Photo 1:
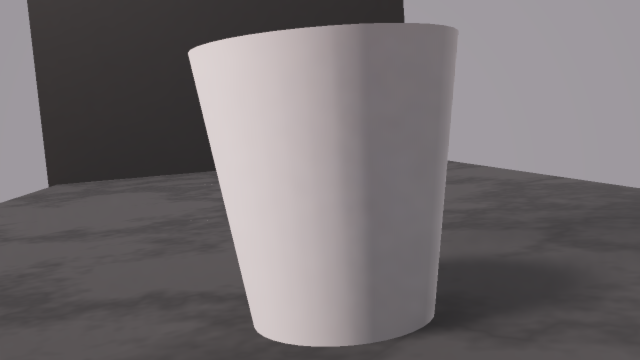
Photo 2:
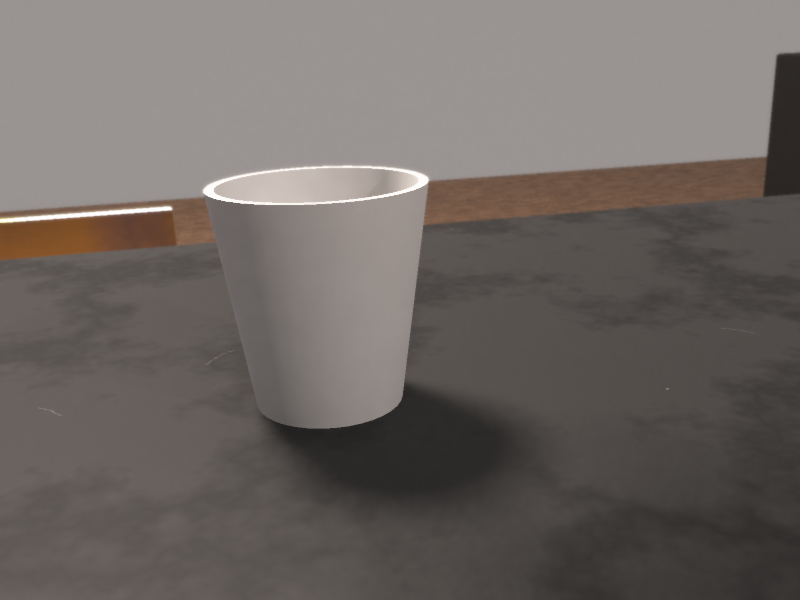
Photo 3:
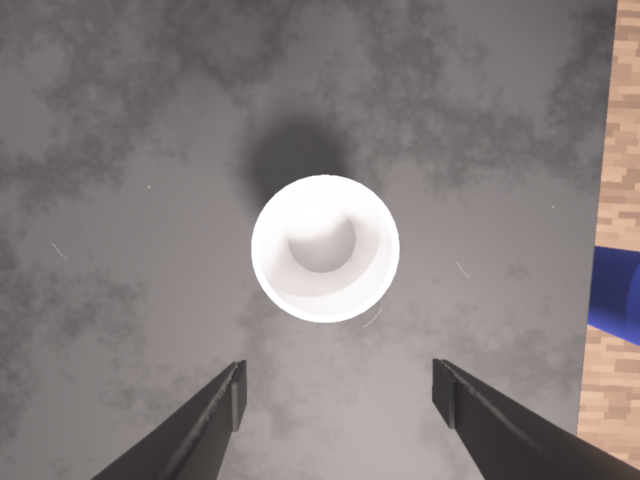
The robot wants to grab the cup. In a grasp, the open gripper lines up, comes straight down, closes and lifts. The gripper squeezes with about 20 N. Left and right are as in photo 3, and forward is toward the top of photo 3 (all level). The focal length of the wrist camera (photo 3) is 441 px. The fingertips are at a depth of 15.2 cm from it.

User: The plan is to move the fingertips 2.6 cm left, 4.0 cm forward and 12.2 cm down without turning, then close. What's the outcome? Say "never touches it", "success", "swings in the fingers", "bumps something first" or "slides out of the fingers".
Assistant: success
